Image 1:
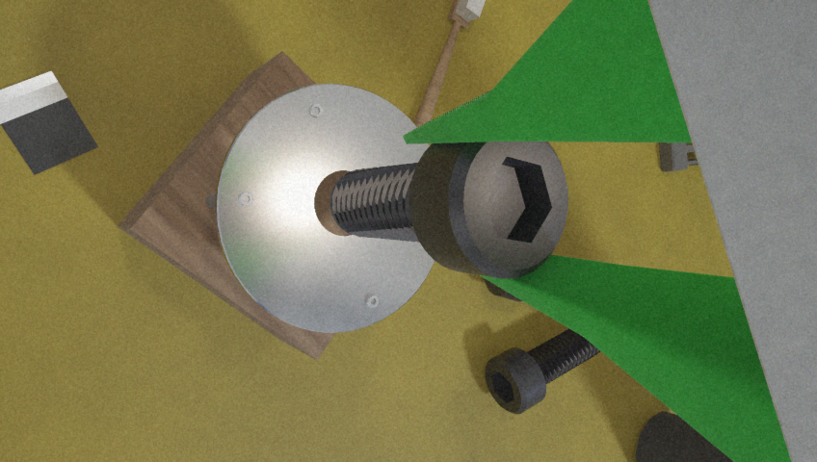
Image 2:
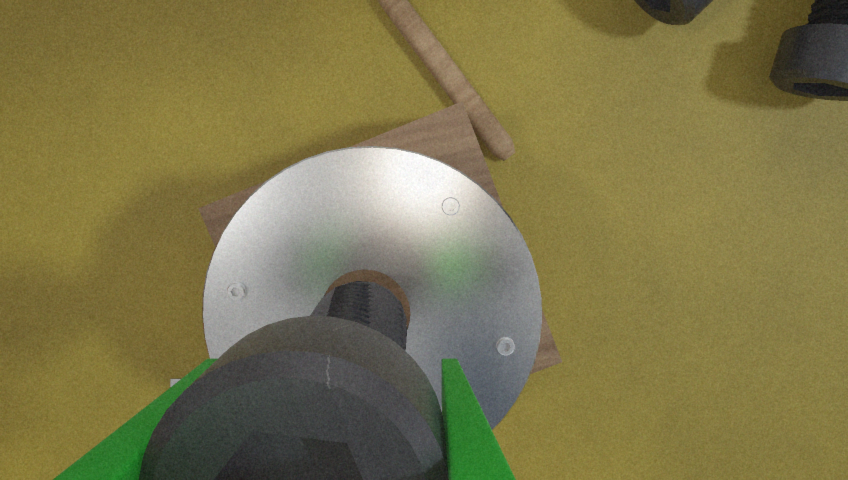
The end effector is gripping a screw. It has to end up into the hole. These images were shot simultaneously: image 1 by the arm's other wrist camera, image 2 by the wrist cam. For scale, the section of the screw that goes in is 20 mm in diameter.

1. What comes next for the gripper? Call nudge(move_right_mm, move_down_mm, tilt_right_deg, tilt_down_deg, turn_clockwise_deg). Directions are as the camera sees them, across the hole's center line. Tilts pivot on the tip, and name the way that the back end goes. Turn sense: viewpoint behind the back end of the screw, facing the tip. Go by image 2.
nudge(-0.1, -0.1, 0, 0, 0)
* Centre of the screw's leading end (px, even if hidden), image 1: (359, 203)
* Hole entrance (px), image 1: (344, 203)
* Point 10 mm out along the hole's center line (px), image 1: (359, 202)
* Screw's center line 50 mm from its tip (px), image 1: (461, 201)
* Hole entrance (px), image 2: (365, 314)
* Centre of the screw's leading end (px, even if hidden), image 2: (360, 325)
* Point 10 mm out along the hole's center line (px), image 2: (360, 325)
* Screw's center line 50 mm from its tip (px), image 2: (321, 429)
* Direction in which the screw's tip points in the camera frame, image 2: [-0.01, -0.12, 0.99]
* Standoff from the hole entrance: 10.0 mm
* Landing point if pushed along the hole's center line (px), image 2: (365, 314)
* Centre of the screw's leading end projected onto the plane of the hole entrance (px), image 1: (344, 203)
